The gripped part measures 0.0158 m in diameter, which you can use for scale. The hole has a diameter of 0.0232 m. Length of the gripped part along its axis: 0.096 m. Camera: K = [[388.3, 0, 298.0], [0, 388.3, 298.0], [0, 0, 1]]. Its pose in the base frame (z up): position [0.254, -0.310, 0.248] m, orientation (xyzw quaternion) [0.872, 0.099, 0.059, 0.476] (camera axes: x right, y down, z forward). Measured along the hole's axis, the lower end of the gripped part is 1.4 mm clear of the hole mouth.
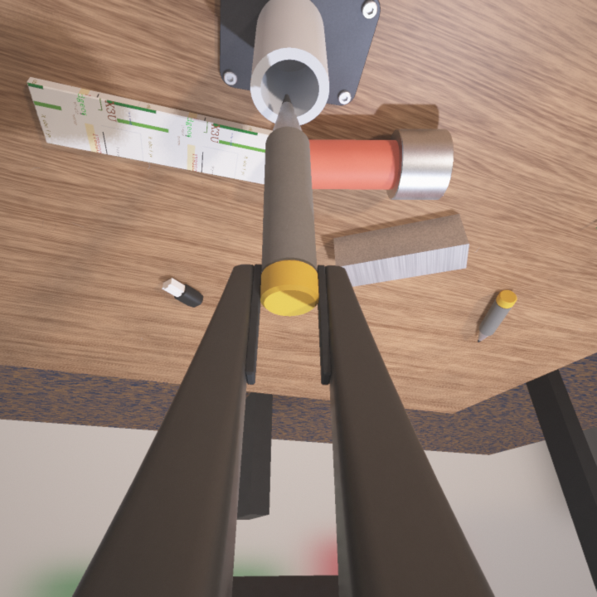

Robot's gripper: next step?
It's lined up and straight, so slide it straight in.
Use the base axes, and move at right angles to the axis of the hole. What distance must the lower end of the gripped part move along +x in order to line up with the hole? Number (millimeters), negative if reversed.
0.9
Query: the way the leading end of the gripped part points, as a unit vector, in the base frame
[-0.02, 0.02, -1.00]
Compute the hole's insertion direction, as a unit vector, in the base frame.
[0.00, 0.00, -1.00]
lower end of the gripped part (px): (286, 95)
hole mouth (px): (289, 90)
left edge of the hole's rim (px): (260, 89)
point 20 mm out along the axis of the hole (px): (289, 120)
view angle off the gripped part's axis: 31 degrees
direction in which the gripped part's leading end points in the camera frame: [-0.02, -0.85, 0.52]
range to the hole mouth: 17.4 cm
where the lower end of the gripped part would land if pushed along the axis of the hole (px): (286, 94)
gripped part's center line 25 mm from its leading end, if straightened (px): (286, 134)
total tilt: 2 degrees
